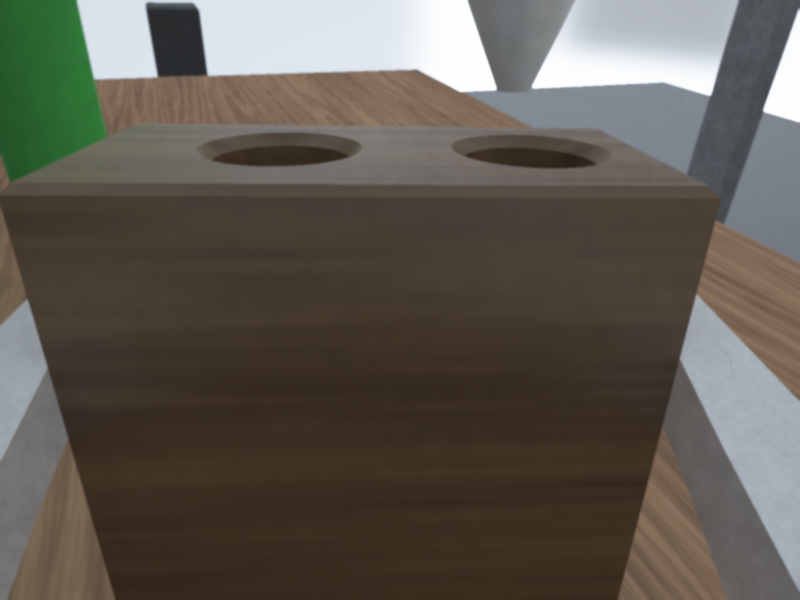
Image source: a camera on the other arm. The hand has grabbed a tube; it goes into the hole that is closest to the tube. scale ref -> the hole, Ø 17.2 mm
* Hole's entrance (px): (530, 149)
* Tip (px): (513, 90)
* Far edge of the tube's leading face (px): (514, 87)
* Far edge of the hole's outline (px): (530, 137)
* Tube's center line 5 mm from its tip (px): (517, 41)
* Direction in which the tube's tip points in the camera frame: [0.00, 0.89, 0.46]
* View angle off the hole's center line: 78.7°
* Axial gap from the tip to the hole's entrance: 0.008 m
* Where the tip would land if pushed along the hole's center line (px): (506, 160)

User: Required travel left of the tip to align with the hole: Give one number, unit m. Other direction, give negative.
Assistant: -0.003

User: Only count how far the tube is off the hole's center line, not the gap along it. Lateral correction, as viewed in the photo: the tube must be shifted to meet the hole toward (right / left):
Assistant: Right

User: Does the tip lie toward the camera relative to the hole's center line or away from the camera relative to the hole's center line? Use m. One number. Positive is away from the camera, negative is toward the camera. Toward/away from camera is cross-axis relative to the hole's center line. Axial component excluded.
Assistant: -0.007

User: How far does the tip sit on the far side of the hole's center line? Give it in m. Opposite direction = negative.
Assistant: -0.007

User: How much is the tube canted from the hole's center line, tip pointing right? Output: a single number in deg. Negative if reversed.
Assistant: 0.9

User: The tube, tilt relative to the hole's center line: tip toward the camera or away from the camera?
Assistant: Away

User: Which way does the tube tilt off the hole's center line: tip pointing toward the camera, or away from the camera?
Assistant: Away
